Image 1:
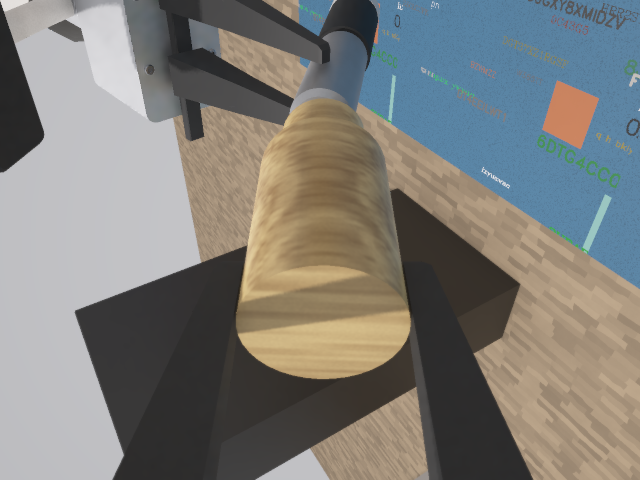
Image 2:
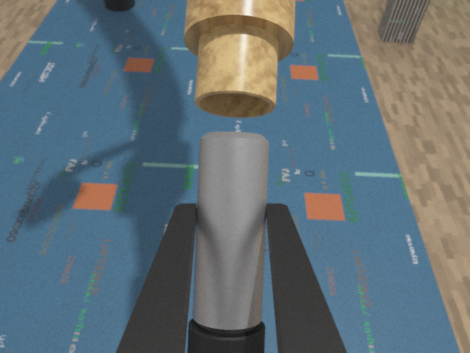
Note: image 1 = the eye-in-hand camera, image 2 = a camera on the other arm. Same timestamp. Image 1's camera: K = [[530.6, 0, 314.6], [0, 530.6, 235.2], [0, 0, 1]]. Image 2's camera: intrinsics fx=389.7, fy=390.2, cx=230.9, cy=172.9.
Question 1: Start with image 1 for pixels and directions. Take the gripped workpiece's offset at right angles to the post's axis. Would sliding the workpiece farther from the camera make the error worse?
No
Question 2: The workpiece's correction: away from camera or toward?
Away from the camera.
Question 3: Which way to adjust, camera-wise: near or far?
Far.
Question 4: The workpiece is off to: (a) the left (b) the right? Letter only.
b
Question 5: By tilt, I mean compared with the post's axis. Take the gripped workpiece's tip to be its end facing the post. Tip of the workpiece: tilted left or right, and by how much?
Left by 8°
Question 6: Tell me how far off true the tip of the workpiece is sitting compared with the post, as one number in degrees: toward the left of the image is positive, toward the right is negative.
8°
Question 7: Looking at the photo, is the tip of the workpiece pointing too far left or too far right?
It's pointing too far left.
